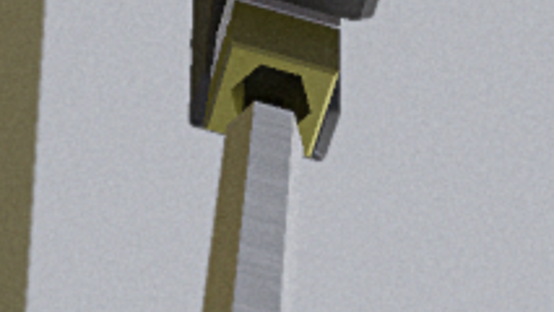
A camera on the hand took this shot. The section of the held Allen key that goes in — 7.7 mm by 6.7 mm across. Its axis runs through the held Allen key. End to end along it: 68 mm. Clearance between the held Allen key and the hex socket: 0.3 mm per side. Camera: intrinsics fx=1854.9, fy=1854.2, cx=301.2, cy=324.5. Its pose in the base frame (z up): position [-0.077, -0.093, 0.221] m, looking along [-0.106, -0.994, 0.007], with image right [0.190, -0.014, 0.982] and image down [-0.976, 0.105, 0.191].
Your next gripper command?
It's lined up and straight, so guide it straight in.
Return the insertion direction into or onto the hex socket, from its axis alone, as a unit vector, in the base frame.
[0.45, -0.89, -0.08]
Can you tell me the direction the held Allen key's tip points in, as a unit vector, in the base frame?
[0.45, -0.89, -0.07]
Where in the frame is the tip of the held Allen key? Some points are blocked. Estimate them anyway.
(264, 134)
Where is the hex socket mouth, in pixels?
(270, 101)
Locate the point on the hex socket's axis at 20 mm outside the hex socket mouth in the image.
(262, 200)
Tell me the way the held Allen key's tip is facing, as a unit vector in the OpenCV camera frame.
[0.03, -0.55, 0.83]
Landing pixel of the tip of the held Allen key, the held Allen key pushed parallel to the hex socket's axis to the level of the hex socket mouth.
(267, 100)
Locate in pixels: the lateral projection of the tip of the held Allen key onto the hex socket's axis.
(267, 135)
